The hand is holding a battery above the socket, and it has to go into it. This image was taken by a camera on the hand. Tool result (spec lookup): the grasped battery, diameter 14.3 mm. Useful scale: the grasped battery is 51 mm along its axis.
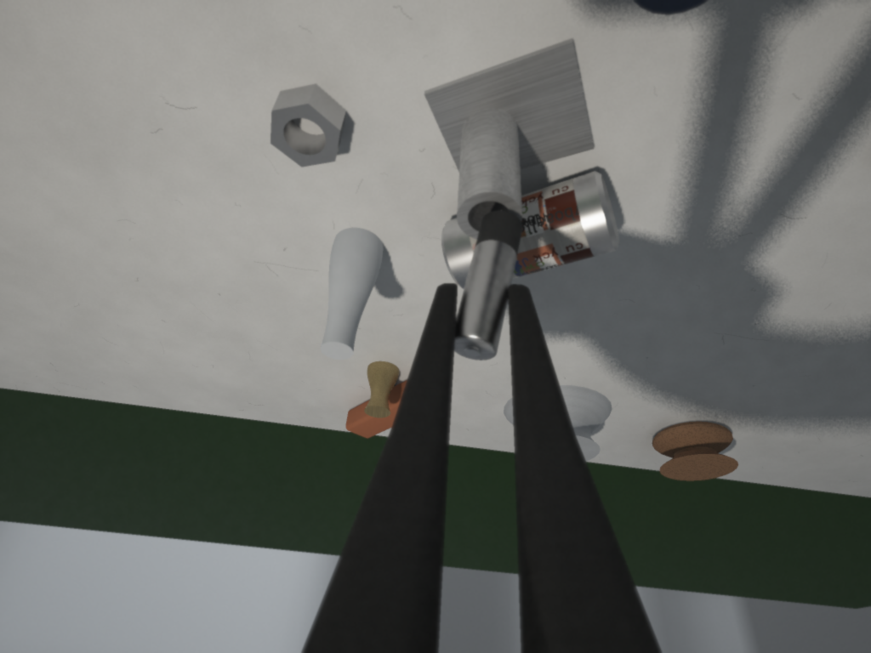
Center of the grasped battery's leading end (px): (502, 224)
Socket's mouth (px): (489, 217)
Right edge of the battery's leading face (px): (522, 226)
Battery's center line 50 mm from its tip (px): (473, 349)
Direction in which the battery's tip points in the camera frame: [0.23, -0.84, 0.50]
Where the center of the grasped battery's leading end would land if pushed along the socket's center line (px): (502, 221)

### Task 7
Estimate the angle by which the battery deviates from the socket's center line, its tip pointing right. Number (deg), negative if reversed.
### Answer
11

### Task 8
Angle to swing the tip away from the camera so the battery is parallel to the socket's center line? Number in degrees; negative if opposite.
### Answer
4

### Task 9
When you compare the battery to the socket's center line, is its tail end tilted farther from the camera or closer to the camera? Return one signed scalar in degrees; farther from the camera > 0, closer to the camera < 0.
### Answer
4

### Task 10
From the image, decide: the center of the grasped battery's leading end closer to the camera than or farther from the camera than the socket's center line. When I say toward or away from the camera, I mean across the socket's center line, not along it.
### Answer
Farther
